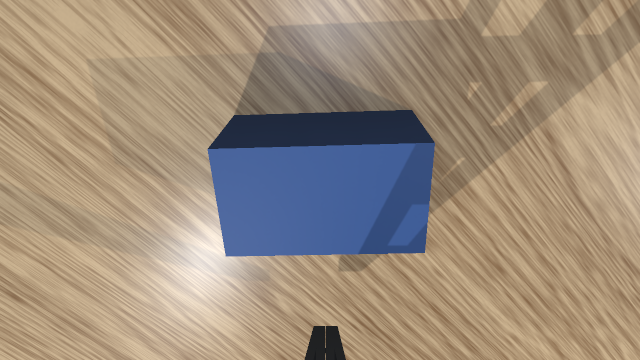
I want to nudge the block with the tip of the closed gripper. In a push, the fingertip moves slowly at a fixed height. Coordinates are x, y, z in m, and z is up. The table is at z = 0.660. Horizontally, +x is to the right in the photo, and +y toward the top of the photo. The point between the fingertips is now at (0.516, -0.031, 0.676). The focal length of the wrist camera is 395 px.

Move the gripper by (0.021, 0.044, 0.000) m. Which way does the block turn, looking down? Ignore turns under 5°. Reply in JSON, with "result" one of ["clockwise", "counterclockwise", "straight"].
{"result": "counterclockwise"}

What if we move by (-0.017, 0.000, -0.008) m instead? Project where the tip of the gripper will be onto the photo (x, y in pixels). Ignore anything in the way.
(271, 309)
